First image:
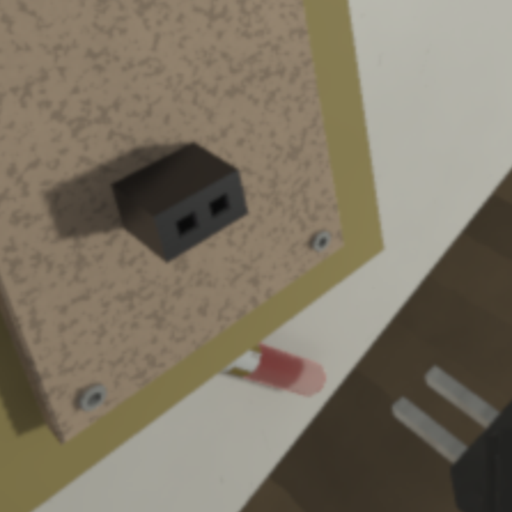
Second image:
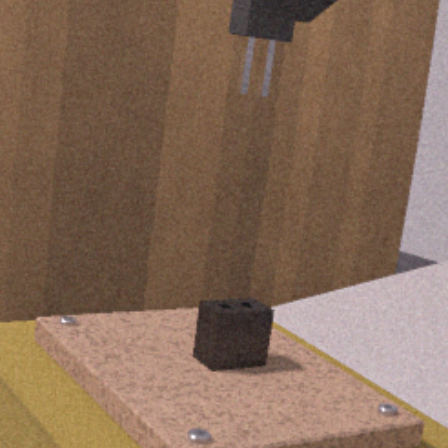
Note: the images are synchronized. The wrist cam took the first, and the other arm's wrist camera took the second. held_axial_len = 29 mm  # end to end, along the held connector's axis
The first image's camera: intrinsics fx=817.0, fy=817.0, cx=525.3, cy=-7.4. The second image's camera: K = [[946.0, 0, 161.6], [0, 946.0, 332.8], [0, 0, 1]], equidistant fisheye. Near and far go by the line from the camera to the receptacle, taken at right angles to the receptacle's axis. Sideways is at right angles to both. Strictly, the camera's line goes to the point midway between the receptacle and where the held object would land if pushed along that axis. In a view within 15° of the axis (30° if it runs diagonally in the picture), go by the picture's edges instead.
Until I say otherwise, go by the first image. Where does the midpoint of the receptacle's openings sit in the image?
(203, 215)
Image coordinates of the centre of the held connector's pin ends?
(415, 390)
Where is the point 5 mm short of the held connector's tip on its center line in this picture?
(445, 413)
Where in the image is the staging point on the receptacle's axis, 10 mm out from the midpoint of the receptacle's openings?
(244, 243)
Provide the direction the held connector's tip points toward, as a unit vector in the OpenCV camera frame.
[-0.76, -0.23, 0.61]
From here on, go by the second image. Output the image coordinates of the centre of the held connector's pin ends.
(251, 94)
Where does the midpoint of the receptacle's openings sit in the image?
(237, 305)
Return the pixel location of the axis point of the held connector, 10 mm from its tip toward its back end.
(259, 44)
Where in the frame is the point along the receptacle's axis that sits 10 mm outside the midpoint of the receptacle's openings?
(243, 258)
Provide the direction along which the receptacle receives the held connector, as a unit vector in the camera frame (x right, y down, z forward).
[-0.11, 0.94, 0.33]
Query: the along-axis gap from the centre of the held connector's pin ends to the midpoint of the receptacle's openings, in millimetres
42.4
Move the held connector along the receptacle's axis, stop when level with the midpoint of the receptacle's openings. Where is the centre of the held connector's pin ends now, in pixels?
(224, 298)
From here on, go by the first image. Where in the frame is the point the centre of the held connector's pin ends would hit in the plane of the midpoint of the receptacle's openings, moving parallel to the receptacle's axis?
(211, 240)
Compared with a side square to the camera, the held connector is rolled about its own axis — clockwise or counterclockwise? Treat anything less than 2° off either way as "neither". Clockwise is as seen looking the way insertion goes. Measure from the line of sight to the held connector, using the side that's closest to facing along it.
Clockwise
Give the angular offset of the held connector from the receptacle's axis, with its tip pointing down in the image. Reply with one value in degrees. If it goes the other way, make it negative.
-1
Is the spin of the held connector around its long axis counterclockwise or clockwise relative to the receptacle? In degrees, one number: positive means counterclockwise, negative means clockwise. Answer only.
3
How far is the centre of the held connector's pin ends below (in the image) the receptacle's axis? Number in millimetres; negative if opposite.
2.1
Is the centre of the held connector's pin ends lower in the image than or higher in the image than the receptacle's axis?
Lower
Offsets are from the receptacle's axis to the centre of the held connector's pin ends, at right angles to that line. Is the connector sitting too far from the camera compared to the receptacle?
Yes
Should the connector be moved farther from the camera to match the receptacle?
No
